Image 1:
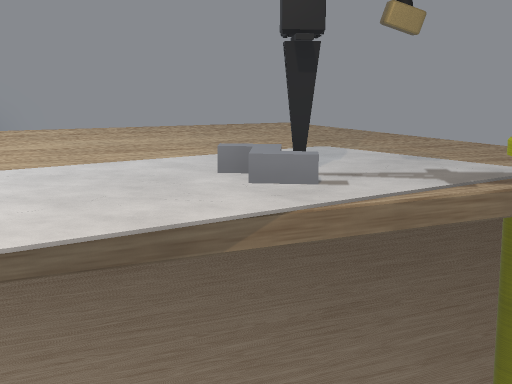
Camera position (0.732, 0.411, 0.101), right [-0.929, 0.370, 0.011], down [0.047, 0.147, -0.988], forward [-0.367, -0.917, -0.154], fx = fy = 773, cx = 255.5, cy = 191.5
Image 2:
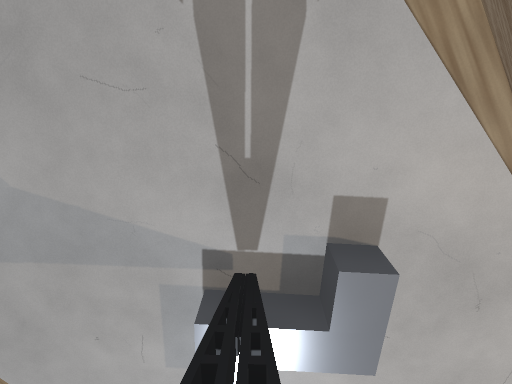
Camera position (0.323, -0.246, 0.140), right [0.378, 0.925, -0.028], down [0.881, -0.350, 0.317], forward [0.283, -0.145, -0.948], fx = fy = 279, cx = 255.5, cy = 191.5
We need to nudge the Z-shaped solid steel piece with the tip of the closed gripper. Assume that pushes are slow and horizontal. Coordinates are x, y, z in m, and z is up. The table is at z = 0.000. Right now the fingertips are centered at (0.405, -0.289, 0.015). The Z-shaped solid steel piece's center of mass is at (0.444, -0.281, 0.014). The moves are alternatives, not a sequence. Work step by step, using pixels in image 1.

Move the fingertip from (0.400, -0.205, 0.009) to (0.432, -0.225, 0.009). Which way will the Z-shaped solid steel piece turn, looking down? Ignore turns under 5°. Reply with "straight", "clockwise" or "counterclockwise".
Center of mass: (266, 162)
Path: (343, 174) to (301, 173)
Looking along the push, its line passes 0.041 m left of the center of mass.
Pushing on the left turns it clockwise.
Answer: clockwise

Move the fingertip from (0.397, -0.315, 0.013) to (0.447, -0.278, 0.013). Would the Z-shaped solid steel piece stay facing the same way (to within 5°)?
Center of mass: (266, 162)
Path: (295, 157) to (264, 163)
Looking along the push, its line passes 0.001 m left of the center of mass.
The fingertip meets that side 62° from head-on, so it slides along it, and the force ends up right of the center of mass.
That turns it counterclockwise.
Answer: No.

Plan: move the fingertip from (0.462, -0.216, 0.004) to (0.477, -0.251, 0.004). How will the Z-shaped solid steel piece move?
Center of mass: (266, 162)
Path: (275, 181) to (246, 177)
Looking along the push, its line passes 0.041 m left of the center of mass.
Pushing on the left turns it clockwise.
Answer: It slides, and turns clockwise by about 15° (seen from above).

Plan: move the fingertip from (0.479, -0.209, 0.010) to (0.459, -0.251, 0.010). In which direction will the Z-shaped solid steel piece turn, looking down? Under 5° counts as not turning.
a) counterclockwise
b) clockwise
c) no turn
Center of mass: (266, 162)
Path: (261, 177) to (263, 170)
Looking along the push, its line passes 0.001 m left of the center of mass.
That leaves almost no lever to turn it.
Answer: c

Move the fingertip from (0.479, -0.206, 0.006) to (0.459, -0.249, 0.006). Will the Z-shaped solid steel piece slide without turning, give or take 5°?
Center of mass: (266, 162)
Path: (261, 182) to (264, 174)
The line of the push goes through the center of mass.
That leaves almost no lever to turn it.
Answer: Yes.
